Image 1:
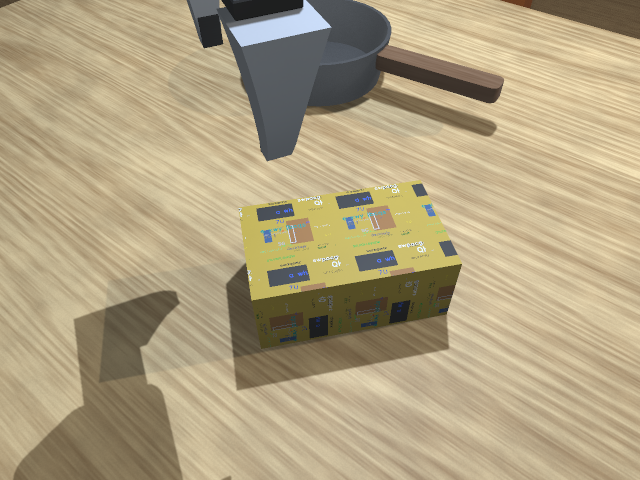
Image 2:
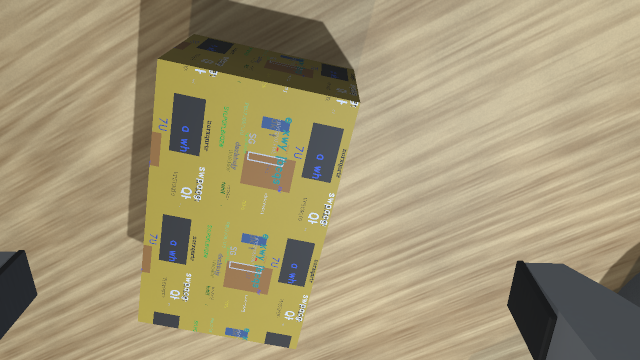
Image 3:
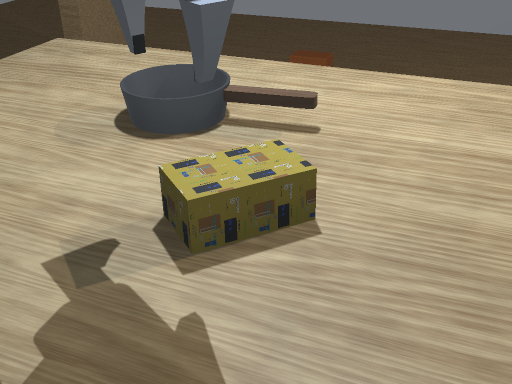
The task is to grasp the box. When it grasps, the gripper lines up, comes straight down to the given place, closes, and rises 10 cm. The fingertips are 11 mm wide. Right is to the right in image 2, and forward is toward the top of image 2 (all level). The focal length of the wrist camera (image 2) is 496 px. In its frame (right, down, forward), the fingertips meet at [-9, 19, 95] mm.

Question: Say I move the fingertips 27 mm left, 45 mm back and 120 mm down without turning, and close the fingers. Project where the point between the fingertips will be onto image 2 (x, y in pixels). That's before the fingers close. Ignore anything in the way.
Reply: [242, 196]

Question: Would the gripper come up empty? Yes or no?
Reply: No

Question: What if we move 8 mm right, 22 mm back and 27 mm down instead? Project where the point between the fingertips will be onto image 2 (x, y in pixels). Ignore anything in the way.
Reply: [314, 282]

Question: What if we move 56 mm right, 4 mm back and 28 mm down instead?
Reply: [511, 221]
